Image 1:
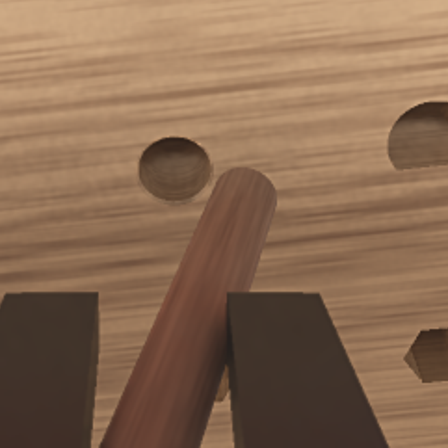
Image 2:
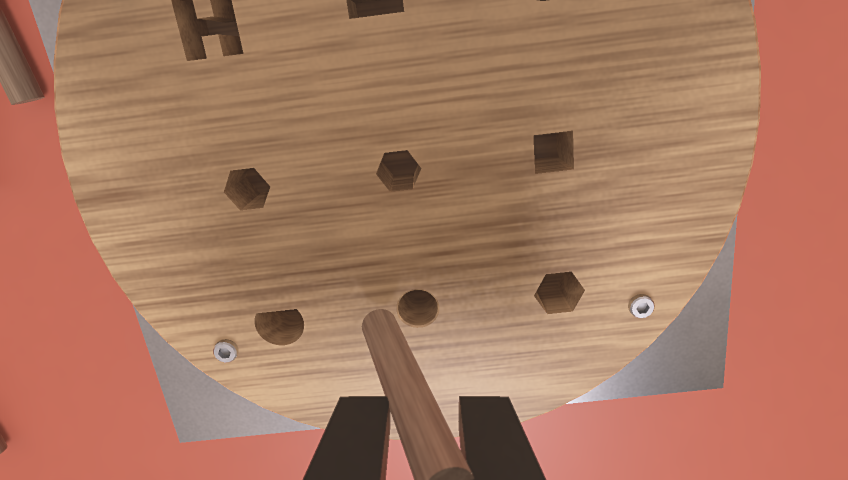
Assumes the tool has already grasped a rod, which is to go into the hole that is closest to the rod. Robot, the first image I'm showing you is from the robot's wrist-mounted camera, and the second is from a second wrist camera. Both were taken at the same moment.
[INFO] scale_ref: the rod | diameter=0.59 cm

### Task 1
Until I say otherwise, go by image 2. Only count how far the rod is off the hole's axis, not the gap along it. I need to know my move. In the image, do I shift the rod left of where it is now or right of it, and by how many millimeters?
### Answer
Right of it, 6 mm

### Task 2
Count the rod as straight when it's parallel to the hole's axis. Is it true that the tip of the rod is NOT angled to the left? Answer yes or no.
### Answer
no

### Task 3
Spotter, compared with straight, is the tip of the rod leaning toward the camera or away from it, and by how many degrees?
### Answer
Away from the camera, 2.4°

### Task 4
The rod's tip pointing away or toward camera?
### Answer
away

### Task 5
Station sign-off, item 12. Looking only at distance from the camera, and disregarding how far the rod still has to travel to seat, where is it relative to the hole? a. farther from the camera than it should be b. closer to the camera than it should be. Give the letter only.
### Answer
a

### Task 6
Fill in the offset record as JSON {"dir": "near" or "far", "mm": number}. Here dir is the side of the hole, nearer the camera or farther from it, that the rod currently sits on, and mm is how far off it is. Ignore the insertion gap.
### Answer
{"dir": "far", "mm": 1}

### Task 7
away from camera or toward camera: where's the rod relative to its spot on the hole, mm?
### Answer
away from camera, 1 mm
